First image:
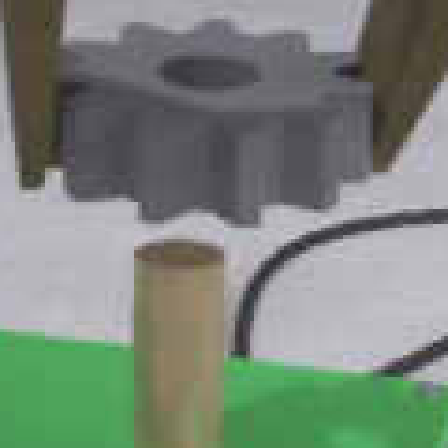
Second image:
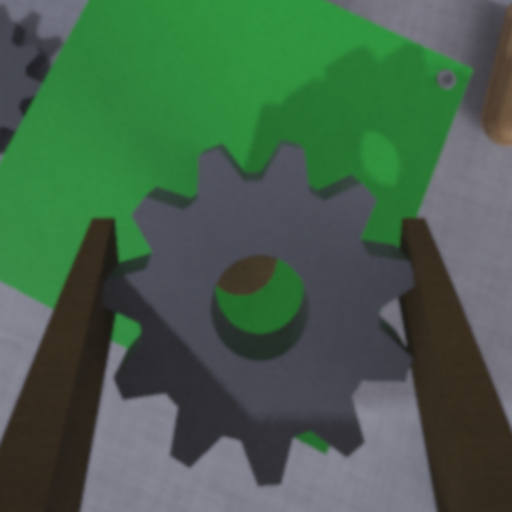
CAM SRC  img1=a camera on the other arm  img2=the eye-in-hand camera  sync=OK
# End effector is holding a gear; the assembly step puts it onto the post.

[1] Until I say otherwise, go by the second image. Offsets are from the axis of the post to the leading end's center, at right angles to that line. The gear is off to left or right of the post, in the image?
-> Right

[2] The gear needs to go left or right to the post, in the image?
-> Left

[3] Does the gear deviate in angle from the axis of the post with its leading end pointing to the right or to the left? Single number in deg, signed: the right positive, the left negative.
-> +1

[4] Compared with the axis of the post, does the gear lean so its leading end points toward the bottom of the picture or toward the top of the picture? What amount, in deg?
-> 6° up

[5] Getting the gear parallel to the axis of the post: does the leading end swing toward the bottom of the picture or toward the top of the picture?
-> Down

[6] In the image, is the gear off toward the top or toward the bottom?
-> Bottom

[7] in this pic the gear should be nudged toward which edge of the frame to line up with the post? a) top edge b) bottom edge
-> a
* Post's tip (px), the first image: (180, 254)
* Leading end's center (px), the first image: (207, 161)
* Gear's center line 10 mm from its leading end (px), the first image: (209, 97)
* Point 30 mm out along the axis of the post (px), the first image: (185, 58)
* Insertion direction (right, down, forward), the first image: [-0.07, 0.94, 0.32]
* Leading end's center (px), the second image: (259, 285)
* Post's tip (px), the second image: (241, 255)
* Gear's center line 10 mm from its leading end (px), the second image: (259, 300)
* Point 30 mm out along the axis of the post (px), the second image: (242, 275)
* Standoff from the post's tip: 15 mm
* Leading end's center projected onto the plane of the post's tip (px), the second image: (257, 274)
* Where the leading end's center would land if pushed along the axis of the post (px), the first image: (204, 260)
